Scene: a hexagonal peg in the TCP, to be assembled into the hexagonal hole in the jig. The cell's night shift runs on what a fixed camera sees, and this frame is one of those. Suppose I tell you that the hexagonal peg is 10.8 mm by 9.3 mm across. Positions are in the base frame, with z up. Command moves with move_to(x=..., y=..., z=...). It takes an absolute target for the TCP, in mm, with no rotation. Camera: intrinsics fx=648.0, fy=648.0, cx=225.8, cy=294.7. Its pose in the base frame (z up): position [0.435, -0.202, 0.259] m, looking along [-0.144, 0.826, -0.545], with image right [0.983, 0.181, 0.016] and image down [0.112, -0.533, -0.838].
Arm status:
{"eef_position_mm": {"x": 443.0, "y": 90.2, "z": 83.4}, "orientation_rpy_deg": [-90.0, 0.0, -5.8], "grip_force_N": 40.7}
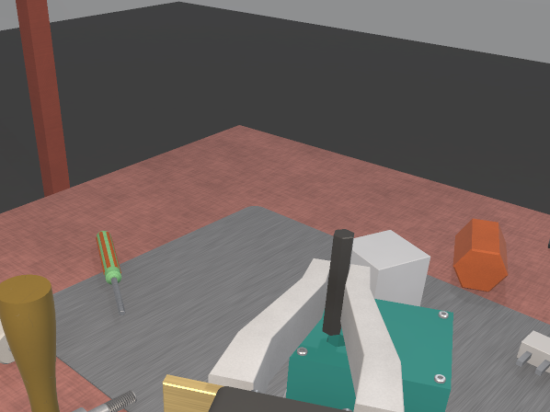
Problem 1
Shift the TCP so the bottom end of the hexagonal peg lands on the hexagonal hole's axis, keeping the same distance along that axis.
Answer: move_to(x=446.8, y=89.3, z=83.4)
